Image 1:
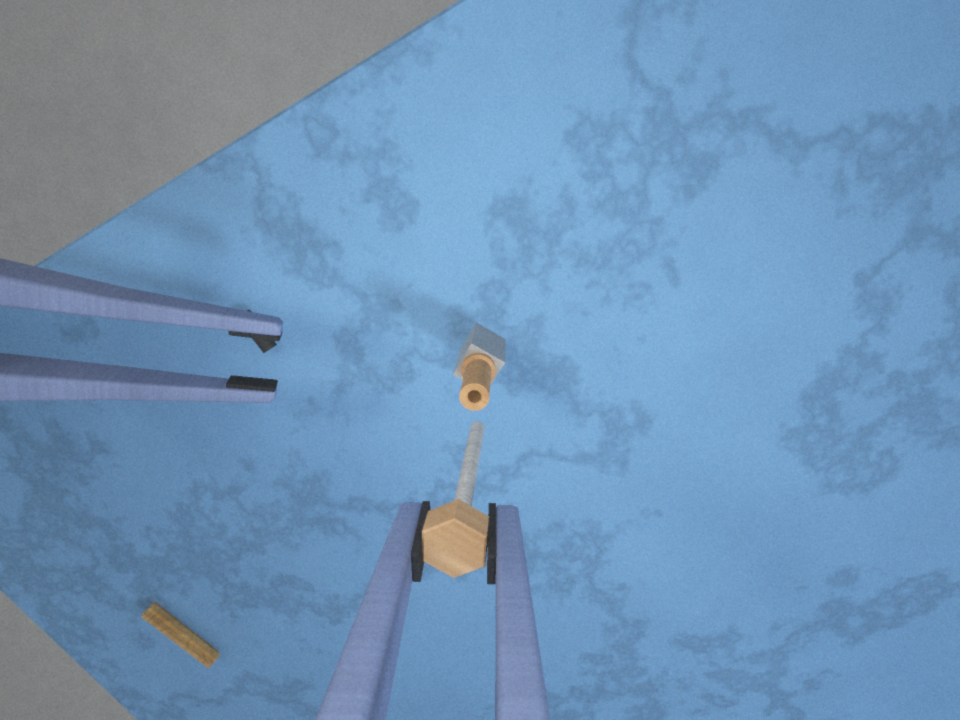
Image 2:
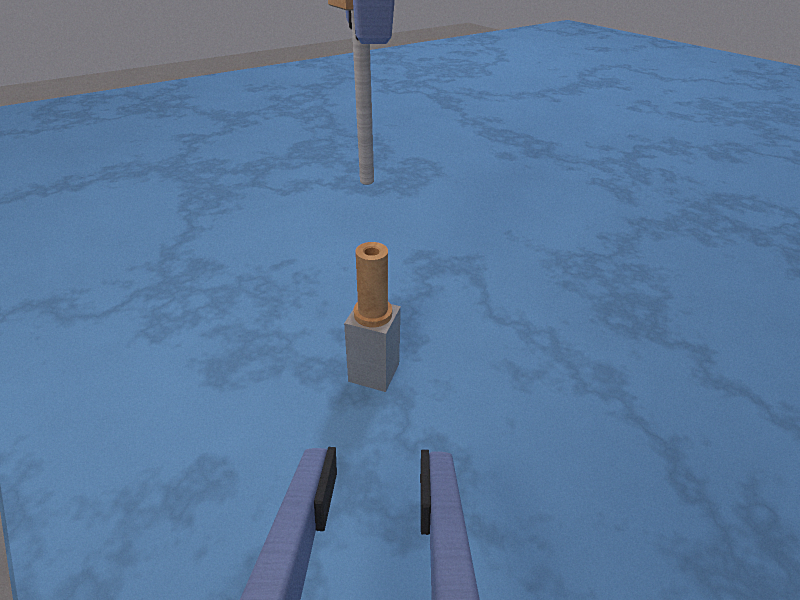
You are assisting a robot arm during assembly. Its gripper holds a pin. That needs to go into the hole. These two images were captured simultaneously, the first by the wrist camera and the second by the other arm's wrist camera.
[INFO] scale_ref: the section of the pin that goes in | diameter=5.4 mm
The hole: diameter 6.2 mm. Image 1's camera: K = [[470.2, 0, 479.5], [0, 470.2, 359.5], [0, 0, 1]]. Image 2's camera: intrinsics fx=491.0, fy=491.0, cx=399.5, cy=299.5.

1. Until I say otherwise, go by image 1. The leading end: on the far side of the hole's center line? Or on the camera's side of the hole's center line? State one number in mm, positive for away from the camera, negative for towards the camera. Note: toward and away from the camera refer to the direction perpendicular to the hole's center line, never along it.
-1
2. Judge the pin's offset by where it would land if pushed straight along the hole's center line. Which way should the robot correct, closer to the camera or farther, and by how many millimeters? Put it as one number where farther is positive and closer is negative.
+1 mm
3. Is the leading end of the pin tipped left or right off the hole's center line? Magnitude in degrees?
right, 2°
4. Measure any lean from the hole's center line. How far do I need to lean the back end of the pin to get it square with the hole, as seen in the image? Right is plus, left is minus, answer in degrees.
2°
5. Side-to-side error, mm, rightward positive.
3 mm
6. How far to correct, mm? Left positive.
3 mm
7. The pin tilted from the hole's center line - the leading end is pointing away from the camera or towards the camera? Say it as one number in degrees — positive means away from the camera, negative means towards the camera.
1
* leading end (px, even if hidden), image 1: (477, 426)
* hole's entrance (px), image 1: (474, 397)
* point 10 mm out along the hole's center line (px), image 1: (472, 407)
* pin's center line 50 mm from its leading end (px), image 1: (462, 507)
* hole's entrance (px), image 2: (371, 250)
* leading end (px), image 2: (367, 182)
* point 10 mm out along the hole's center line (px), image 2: (371, 229)
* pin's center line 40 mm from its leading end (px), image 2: (362, 70)
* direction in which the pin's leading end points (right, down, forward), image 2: [-0.01, 0.75, 0.66]
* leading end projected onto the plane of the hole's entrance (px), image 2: (368, 246)
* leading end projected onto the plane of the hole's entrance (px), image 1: (481, 395)
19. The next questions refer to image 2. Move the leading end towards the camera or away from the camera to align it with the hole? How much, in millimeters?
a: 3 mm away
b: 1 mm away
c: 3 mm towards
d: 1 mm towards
c
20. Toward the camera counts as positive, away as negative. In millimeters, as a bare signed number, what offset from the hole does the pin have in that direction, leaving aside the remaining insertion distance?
-3
